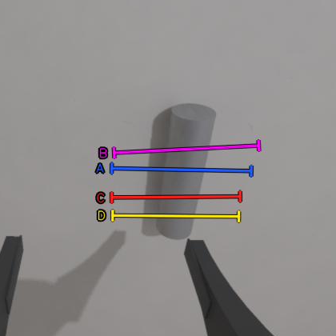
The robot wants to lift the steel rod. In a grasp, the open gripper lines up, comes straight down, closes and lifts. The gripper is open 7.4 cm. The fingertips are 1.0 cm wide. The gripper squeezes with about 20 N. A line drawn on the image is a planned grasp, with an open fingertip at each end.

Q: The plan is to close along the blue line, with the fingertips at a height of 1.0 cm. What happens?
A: It's held firmly, and lifts cleanly.
